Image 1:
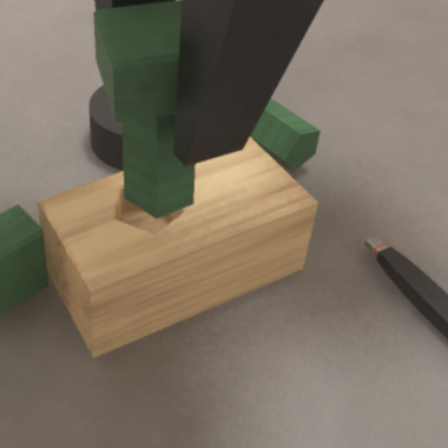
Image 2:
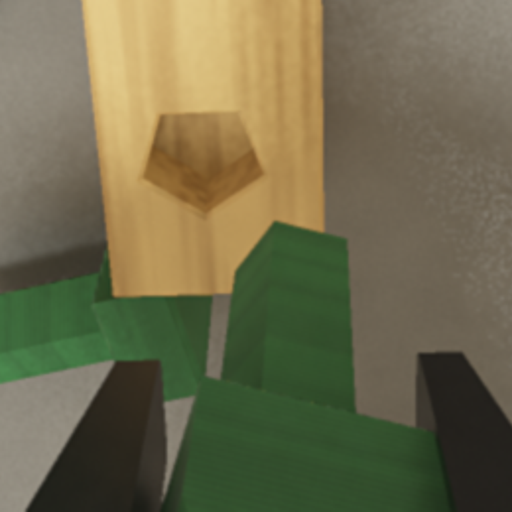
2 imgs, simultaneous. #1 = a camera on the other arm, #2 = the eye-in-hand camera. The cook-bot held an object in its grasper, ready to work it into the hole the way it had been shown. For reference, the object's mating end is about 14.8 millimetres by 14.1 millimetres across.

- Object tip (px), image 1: x=159, y=194
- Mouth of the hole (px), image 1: x=147, y=205
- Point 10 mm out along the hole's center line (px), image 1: x=148, y=175
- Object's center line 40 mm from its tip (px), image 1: x=160, y=30
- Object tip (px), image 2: x=297, y=270
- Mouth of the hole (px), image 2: x=201, y=161
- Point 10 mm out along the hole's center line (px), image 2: x=196, y=207
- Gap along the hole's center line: 17 mm
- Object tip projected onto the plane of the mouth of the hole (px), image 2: x=293, y=186
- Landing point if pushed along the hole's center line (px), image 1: x=157, y=246
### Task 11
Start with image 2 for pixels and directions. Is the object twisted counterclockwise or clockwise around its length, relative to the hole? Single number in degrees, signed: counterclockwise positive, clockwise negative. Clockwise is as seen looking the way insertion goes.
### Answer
-16
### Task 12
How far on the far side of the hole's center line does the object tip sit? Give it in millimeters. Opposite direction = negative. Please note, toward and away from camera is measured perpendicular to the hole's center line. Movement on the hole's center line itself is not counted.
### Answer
+4
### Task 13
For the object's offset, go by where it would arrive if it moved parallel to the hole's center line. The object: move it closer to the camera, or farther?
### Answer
Closer
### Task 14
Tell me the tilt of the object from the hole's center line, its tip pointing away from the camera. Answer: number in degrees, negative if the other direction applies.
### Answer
0
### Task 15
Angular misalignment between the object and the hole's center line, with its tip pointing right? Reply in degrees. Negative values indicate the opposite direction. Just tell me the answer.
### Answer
+3
